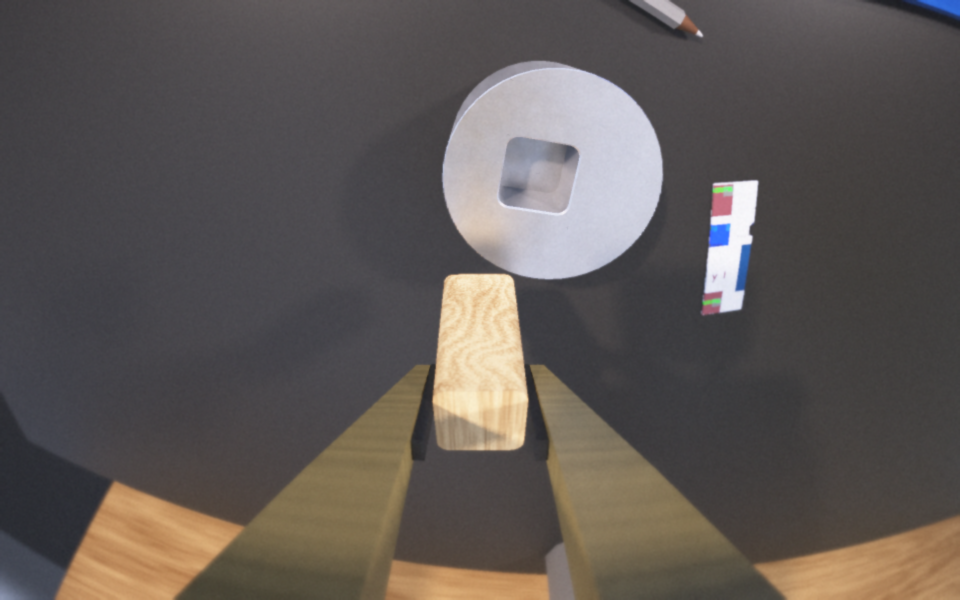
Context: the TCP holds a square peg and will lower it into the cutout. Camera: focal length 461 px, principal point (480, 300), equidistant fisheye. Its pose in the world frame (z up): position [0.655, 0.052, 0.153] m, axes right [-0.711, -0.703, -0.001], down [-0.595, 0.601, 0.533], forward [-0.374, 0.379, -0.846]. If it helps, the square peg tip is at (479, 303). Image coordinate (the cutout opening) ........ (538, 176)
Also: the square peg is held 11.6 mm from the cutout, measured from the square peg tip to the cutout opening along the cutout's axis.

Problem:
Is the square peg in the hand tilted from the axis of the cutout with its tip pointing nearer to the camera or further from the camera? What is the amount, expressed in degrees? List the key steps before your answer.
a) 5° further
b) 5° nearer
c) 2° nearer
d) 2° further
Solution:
If it were straight, the square peg would be seen about 33° from end-on
It's seen about 35° from end-on
Its back end leans 35 - 33 = 2° further from the camera, so its tip points nearer to the camera
Answer: c
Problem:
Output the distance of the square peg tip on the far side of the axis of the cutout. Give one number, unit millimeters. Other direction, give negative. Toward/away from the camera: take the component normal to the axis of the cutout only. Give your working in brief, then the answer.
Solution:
Tip at (479, 303), cutout at (538, 176)
Gap along the axis ≈ 11.6 mm
Pushed straight in, it lands at (479, 283)
Its miss has a component of 98.5 px further from the camera
Scale that way ≈ 3.15 px/mm
Offset = 98.5 / 3.15 = 31.3 mm
Answer: 31.3
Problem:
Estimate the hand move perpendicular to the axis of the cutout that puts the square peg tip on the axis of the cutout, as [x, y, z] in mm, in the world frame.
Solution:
[12.2, -35.7, 0.0]
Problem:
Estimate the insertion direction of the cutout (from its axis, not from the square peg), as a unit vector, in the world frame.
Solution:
[0.00, 0.00, -1.00]
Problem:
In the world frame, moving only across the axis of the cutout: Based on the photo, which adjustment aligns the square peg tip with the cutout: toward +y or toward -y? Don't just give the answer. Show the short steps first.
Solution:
Move to the right ≈ 21.2 mm, along [-0.60, -0.80, 0.00]
Move further from the camera ≈ -31.2 mm, along [-0.80, 0.60, 0.00]
y: 21.2 × -0.8 + -31.2 × 0.6 = -35.7 mm
Answer: -y
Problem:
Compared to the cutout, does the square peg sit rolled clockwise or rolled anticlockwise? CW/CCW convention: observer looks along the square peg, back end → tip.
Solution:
Anticlockwise
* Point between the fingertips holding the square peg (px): (479, 371)
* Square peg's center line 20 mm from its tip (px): (479, 349)
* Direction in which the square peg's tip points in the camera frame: [-0.01, -0.57, 0.82]
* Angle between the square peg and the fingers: 21°
